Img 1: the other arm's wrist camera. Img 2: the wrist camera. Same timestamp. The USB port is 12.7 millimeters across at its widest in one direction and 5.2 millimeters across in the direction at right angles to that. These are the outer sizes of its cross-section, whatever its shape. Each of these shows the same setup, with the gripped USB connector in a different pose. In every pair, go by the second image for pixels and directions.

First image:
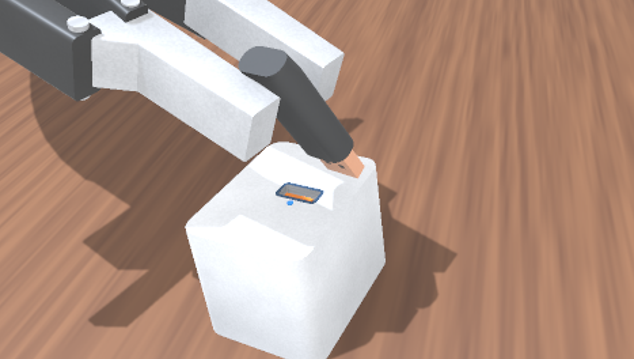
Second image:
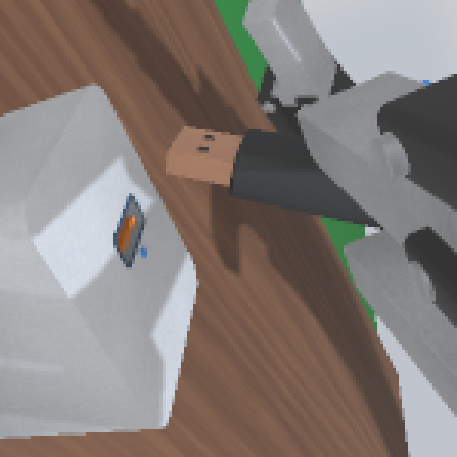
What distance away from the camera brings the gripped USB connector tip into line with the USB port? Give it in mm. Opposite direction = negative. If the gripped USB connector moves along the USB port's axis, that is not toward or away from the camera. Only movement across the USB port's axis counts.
-9.0
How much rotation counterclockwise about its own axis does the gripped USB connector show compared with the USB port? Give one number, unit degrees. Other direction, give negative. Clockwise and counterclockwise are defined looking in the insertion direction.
-9.3
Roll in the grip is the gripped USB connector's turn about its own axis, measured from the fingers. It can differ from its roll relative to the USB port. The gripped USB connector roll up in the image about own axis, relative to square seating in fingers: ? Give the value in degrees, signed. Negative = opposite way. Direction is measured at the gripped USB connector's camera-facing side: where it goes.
+3.3
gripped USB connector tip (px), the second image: [174, 148]
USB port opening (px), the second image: [130, 230]
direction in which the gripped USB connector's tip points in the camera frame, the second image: [-0.92, -0.22, 0.31]

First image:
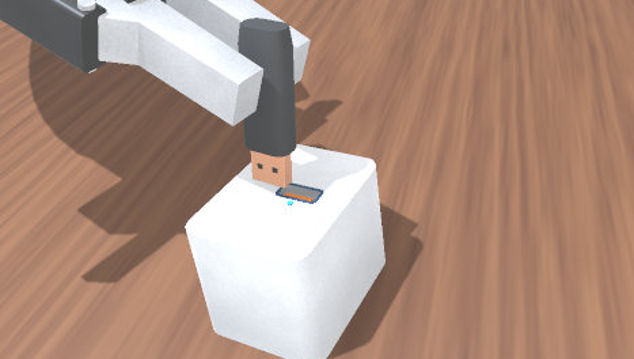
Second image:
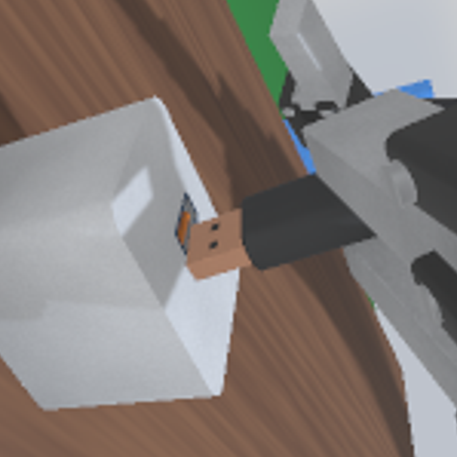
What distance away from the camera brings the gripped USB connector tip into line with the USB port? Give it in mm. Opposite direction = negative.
+7.3
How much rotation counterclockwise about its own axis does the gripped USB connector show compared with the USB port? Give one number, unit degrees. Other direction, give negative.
+1.2
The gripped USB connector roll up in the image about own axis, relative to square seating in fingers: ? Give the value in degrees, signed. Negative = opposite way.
-8.0
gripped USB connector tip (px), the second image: [193, 252]
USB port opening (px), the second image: [187, 224]
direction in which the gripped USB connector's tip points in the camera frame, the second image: [-0.82, 0.33, 0.47]

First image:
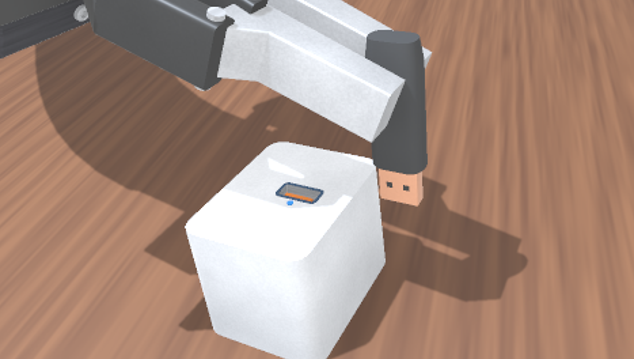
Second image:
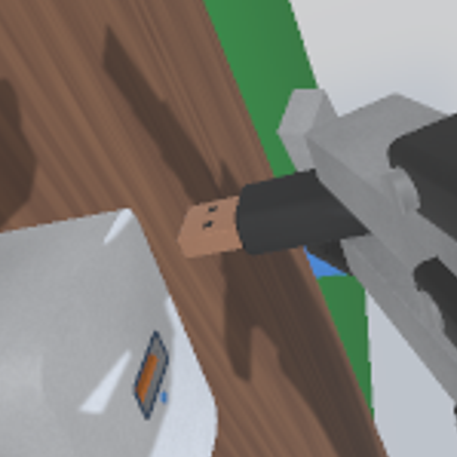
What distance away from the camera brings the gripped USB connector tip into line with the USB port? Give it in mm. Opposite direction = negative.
-22.1
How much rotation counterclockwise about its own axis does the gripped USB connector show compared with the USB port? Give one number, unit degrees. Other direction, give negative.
+0.8
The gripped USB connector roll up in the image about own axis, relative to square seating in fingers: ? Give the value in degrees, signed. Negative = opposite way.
-0.8
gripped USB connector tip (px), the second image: [186, 232]
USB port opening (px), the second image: [151, 373]
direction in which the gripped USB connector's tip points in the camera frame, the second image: [-0.85, 0.21, 0.49]

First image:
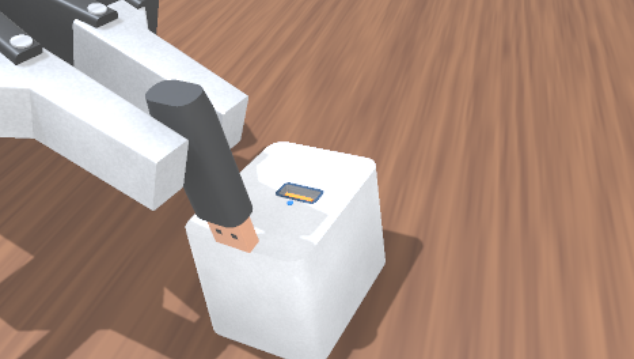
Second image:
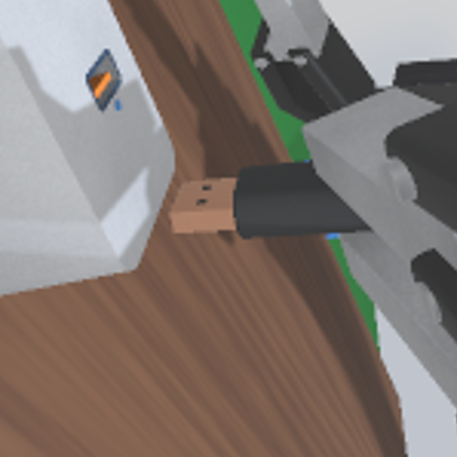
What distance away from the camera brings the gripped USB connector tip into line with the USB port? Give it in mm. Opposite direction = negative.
-8.9
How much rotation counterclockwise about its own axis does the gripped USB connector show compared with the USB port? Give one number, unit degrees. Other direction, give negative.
-2.5
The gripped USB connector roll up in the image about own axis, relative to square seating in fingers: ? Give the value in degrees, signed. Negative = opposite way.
0.0
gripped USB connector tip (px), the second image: [177, 207]
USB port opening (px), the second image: [104, 79]
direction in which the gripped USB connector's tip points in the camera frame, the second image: [-0.91, 0.08, 0.41]

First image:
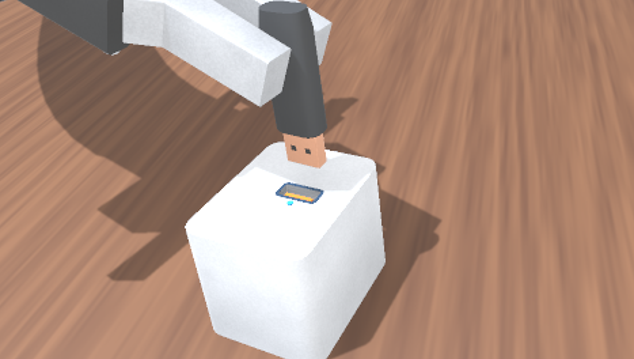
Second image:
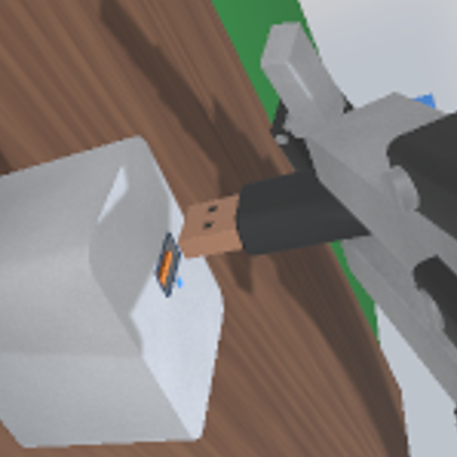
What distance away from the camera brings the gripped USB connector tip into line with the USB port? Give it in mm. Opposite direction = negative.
+4.5
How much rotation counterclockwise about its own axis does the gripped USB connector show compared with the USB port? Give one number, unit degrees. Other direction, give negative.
-2.5
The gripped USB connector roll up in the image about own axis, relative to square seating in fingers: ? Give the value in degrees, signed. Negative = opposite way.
-3.4
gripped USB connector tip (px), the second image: [186, 232]
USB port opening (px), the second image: [168, 263]
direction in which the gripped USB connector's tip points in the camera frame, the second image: [-0.85, 0.21, 0.49]
